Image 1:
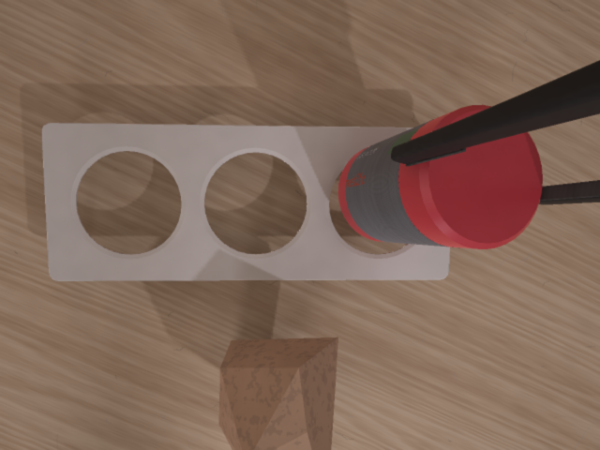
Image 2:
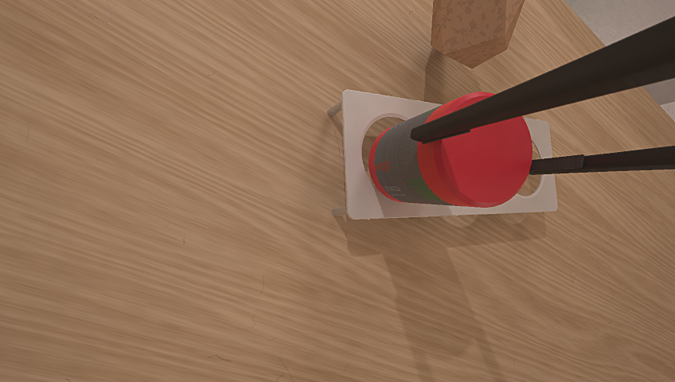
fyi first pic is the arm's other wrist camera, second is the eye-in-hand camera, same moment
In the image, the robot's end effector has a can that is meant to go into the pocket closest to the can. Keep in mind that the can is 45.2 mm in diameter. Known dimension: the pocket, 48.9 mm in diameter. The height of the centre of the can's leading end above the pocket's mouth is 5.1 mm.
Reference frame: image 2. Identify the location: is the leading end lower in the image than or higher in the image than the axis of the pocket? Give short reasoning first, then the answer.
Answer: Leading end at [403, 163], pocket at [397, 156]
Gap along the axis ≈ 5.1 mm
Pushed straight in, it lands at [398, 165]
Its miss has a component of 9.1 px down in the image
Scale that way ≈ 1.67 px/mm
Offset = 9.1 / 1.67 = 5.4 mm
Answer: Lower
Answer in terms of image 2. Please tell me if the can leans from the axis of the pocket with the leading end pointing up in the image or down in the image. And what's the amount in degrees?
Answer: Up, 2 deg
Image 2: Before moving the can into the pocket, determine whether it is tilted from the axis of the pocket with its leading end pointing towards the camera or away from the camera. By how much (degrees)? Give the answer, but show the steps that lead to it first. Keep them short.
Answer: If it were straight, the can would be seen about 40° from end-on
It's seen about 26° from end-on
Its rear end leans 40 - 26 = 14° towards the camera, so its leading end points away from the camera
Answer: Away, 14 deg
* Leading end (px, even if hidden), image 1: [381, 193]
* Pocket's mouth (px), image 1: [379, 204]
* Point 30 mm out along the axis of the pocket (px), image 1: [396, 208]
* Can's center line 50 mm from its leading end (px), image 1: [443, 183]
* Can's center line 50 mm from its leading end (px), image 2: [453, 155]
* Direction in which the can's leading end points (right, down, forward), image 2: [-0.26, 0.00, 0.96]
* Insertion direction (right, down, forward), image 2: [-0.46, 0.11, 0.88]
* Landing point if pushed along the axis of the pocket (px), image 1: [379, 193]
